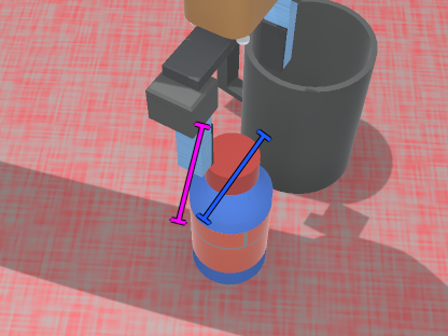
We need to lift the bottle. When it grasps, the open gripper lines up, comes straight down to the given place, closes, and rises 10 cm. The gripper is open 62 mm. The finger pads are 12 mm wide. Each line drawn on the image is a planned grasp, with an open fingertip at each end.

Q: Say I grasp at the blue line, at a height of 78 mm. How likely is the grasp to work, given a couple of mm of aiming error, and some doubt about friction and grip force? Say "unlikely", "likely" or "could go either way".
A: likely
